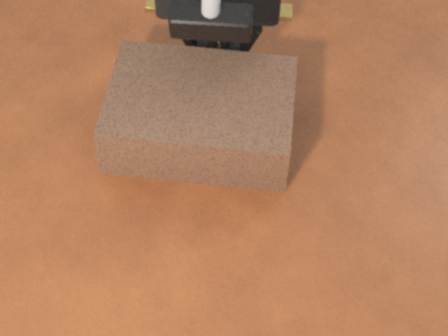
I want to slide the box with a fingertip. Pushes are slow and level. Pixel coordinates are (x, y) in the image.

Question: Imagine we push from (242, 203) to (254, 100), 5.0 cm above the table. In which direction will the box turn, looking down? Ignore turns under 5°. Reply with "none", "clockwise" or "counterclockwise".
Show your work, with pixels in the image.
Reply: In the image, it goes mostly up.
The center of mass is at (201, 113). Projected to the push's height, it's at (200, 98).
The push's line passes right of the center of mass.
Pushing up, right of the center of mass, turns it counterclockwise.
Answer: counterclockwise
